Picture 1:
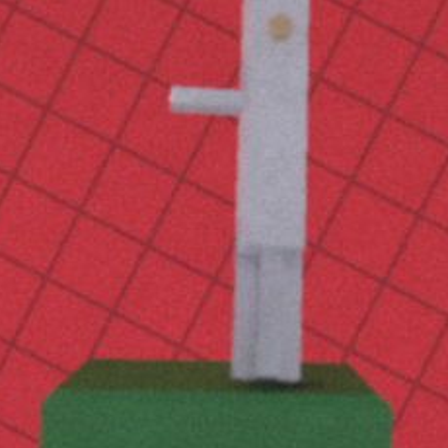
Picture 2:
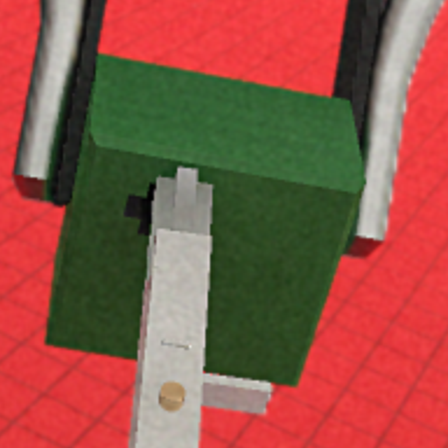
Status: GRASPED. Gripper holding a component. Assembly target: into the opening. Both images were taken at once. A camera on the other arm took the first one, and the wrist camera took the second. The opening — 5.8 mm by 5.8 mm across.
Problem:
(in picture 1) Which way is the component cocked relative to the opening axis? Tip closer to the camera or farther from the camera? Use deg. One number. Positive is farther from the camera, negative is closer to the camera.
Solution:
-13

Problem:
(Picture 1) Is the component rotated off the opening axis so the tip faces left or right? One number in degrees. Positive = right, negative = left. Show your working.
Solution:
Tip at (265, 380)
20 mm back along its center line: (271, 128)
If it were straight, that would be at (269, 117)
The difference has a component of 1.5 px right
At about 12.72 px/mm, that's 1.5 / 12.72 = 0.1 mm
Its rear end leans asin(0.1 / 20) = 0° that way
So: 0

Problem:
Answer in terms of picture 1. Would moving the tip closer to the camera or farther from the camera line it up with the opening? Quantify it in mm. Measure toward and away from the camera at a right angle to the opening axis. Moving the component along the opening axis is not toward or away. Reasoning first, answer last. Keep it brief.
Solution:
Picture 1: tip at (265, 380), opening at (285, 384)
Picture 2: tip at (183, 186), opening at (156, 210)
Let g be the gap along the axis, d the offset away from picture 1's camera, and s the offset to the right in picture 1
s ≈ -1.6 mm
In picture 1 it looks 0.2 mm out along the axis: 0.99 g + 0.12 d = 0.2
In picture 2 it looks -2.2 mm out along the axis: 0.56 g + 0.81 d - 0.19 s = -2.2
Solving: g = 0.6 mm, d = -3.5 mm
So: farther, 3.5 mm
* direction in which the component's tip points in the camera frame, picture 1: [-0.03, 0.95, -0.30]
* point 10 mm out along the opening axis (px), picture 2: (155, 276)
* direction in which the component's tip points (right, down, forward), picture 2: [0.07, -0.68, 0.73]
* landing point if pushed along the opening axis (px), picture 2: (183, 182)
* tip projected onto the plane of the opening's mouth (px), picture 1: (264, 389)

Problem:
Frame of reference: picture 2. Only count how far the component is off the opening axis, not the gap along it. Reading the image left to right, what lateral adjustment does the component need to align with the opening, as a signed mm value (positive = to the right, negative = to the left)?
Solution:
-2.5 mm

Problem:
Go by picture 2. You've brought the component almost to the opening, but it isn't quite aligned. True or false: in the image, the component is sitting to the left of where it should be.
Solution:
False
